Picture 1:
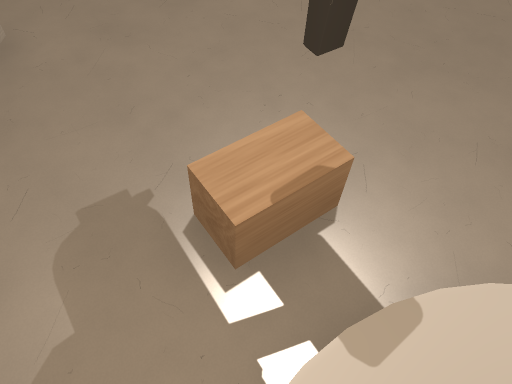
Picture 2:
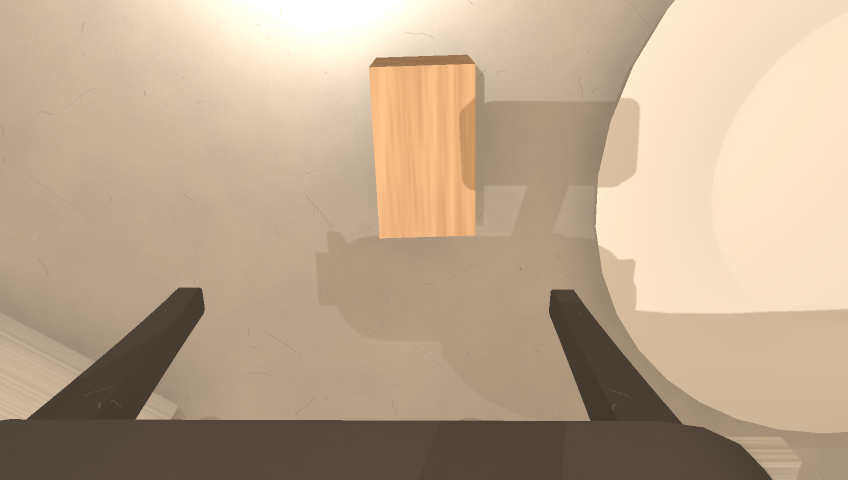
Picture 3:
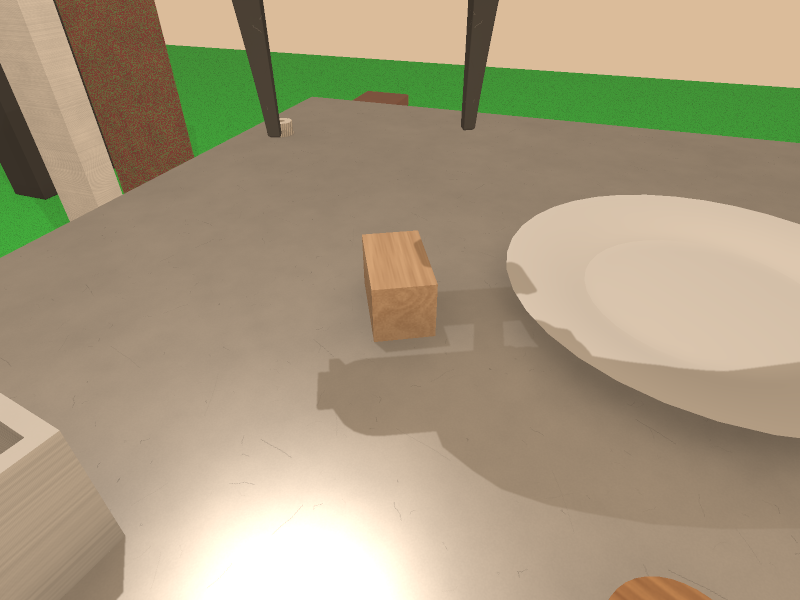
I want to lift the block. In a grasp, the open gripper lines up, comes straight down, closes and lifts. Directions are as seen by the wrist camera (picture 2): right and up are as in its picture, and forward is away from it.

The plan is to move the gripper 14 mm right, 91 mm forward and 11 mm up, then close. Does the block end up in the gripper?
No

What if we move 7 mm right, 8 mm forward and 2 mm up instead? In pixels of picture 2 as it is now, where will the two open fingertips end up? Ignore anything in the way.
[243, 288] and [570, 290]

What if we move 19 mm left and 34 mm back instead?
[33, 316] and [485, 319]

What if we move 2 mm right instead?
[210, 299] and [556, 300]

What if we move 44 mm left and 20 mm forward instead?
[71, 291] and [377, 293]

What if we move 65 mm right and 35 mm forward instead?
[459, 287] and [738, 289]

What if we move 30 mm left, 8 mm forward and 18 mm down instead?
[100, 367] and [428, 368]

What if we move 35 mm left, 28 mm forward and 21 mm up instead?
[119, 218] and [411, 220]
